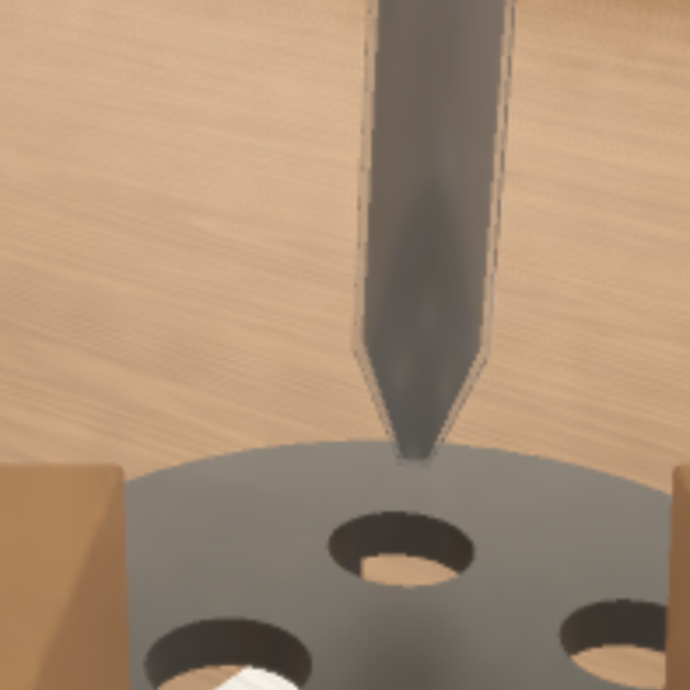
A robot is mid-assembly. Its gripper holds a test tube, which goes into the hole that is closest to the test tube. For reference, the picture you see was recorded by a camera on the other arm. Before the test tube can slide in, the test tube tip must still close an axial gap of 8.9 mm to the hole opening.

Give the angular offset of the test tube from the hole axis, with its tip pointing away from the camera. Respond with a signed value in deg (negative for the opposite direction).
0
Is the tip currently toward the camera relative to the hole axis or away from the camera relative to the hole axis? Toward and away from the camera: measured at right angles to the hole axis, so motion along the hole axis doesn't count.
Away
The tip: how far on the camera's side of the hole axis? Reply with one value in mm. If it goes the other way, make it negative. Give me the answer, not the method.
-3
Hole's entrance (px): [401, 547]
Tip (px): [414, 461]
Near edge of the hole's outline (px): [399, 585]
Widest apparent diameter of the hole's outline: 147 px
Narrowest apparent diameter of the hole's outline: 73 px
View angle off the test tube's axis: 63°
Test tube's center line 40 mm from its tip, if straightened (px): [435, 104]
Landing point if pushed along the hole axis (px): [410, 533]
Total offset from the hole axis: 3 mm
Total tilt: 0°
